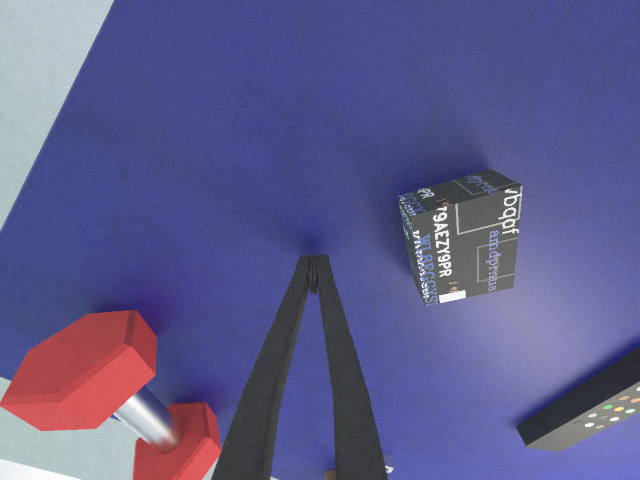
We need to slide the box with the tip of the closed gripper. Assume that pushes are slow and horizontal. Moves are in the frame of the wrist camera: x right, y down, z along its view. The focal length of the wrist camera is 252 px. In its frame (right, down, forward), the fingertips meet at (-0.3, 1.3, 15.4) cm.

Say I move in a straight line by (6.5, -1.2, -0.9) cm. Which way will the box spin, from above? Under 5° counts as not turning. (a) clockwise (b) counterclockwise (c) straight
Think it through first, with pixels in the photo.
The push goes from (314, 261) to (427, 242).
In the photo, it goes mostly right.
The center of mass is at (455, 242). Projected to the push's height, it's at (451, 237).
The push's line passes through the center of mass.
Pushing right, through the center of mass, slides it with almost no turn.
Answer: c
